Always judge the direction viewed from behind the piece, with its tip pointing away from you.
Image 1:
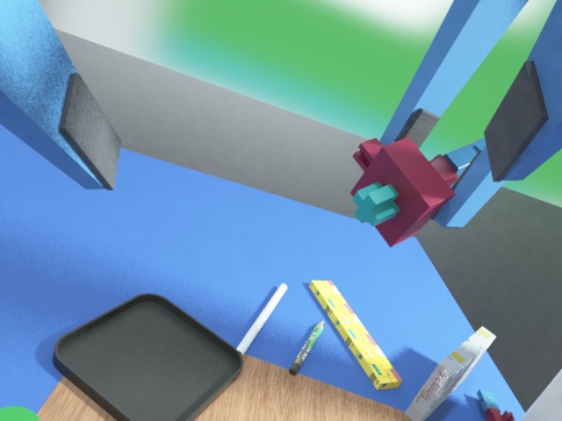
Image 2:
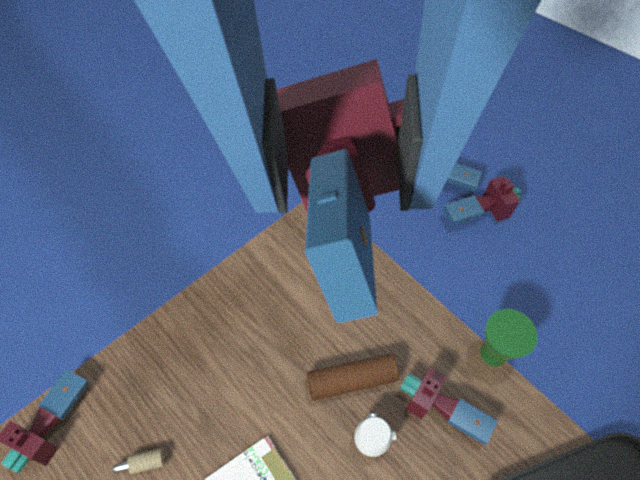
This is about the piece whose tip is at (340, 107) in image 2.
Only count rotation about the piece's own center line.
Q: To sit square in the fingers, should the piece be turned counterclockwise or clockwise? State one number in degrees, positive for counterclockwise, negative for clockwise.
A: -16

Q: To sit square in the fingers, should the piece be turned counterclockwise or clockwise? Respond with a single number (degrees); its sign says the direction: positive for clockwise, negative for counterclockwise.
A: 16

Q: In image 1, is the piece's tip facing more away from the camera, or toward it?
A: toward
